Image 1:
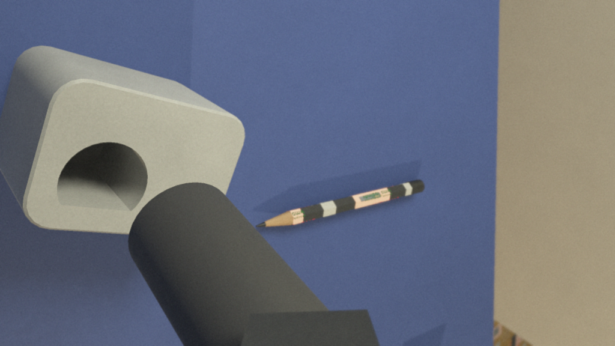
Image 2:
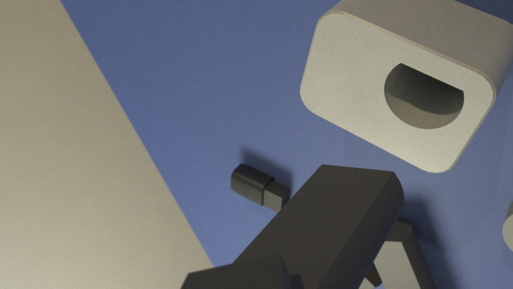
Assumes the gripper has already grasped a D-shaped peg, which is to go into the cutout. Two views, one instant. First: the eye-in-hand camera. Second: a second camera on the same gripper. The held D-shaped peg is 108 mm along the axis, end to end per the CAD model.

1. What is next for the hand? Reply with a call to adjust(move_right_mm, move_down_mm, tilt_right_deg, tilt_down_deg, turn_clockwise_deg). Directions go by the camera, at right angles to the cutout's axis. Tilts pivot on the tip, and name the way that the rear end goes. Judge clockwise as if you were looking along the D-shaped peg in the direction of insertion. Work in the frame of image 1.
adjust(-3.8, 6.5, 3, -6, 28)

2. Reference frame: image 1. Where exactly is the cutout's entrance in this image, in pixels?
(104, 184)

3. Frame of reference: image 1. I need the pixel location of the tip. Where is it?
(182, 229)

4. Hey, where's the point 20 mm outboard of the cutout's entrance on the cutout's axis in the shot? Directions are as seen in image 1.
(130, 214)

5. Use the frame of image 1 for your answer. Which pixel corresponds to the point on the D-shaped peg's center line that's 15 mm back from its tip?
(211, 269)

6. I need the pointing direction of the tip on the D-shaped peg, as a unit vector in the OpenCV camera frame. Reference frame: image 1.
[-0.56, -0.48, 0.68]

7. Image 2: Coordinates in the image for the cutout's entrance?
(422, 95)

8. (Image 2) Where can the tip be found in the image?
(358, 190)

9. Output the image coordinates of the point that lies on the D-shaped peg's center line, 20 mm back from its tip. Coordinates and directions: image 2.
(327, 233)

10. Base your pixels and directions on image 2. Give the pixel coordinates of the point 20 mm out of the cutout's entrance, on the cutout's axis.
(400, 126)

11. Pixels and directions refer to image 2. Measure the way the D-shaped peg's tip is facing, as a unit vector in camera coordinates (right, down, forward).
[0.53, -0.44, 0.72]

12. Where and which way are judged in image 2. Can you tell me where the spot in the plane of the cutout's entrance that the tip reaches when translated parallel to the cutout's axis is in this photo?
(411, 112)

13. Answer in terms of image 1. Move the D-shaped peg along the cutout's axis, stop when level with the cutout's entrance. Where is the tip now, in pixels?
(114, 160)
